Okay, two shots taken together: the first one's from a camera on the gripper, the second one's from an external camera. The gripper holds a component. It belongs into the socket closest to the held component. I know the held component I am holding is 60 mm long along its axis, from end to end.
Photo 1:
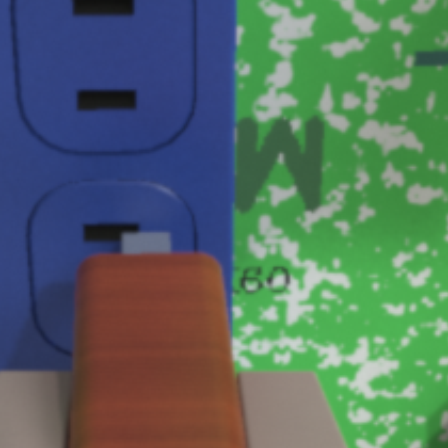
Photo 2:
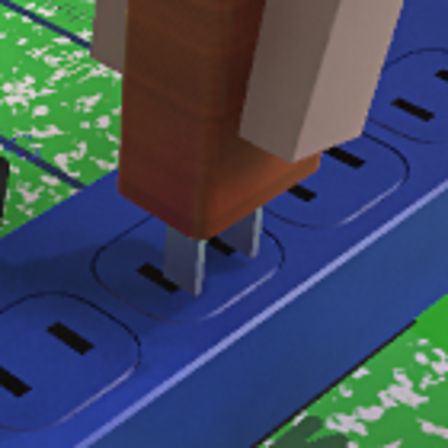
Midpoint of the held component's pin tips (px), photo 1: [146, 277]
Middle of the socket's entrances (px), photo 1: [112, 273]
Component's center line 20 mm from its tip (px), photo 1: [149, 360]
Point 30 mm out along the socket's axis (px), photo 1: [109, 402]
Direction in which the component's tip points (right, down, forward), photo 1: [-0.04, -0.51, 0.86]
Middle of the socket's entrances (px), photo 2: [187, 259]
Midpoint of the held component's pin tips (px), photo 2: [210, 267]
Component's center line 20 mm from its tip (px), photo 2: [220, 161]
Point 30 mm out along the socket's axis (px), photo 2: [198, 97]
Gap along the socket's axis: 1.2 mm
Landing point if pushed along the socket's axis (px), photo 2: [210, 273]
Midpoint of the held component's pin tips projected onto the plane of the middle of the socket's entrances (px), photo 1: [145, 272]
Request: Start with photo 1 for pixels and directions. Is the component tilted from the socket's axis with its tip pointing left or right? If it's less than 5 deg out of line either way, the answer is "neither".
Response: neither
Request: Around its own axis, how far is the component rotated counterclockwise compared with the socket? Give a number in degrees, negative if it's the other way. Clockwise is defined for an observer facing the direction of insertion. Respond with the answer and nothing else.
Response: -1
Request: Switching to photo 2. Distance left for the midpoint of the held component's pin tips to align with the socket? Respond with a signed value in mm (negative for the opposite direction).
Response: 3.5
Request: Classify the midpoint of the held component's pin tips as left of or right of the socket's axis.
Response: Right
